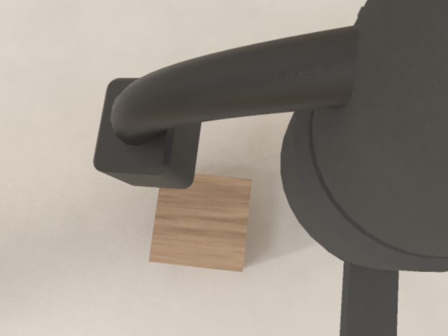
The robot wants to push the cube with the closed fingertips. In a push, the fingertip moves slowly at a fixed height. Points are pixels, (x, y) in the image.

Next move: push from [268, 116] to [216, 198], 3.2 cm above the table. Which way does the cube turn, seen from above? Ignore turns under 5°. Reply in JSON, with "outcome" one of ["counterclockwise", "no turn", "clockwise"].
{"outcome": "no turn"}
